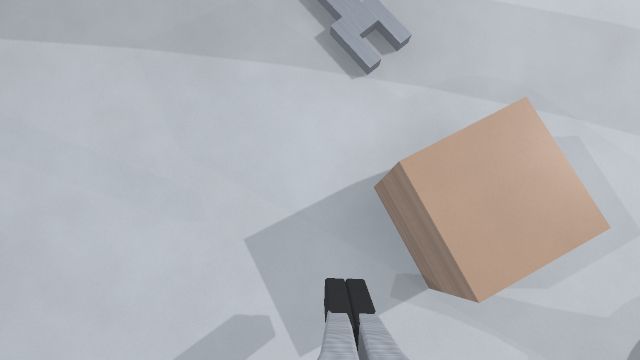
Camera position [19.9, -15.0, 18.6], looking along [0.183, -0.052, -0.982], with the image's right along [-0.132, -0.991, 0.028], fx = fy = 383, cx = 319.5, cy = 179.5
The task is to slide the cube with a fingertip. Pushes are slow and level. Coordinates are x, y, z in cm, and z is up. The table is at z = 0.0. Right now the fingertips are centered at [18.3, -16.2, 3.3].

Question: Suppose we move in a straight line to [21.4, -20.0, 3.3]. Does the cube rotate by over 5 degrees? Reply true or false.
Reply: true
